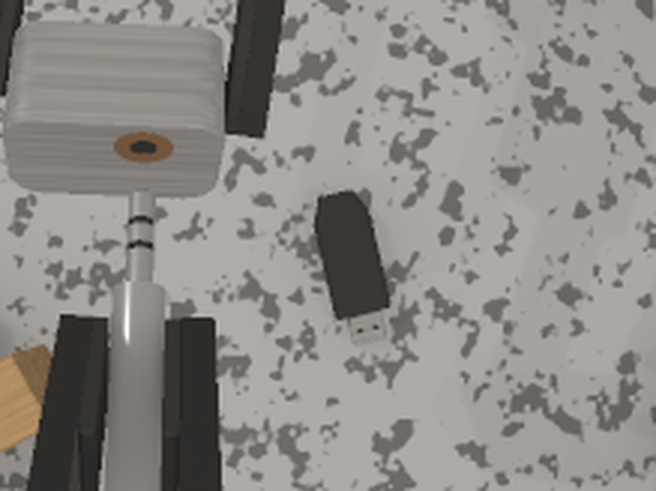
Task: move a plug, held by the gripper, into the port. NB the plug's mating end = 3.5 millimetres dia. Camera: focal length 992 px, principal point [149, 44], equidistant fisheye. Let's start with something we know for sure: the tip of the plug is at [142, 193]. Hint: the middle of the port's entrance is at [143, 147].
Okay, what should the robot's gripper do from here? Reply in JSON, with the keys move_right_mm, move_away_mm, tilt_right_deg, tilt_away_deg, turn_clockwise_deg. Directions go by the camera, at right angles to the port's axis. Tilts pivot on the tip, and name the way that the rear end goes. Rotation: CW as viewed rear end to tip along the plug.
{"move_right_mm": 0.0, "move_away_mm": 2.3, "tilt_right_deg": 0, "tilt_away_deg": 0, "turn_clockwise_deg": 0}
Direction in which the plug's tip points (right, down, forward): [0.02, -0.81, 0.59]
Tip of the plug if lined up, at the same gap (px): [141, 201]
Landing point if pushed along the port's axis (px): [143, 139]
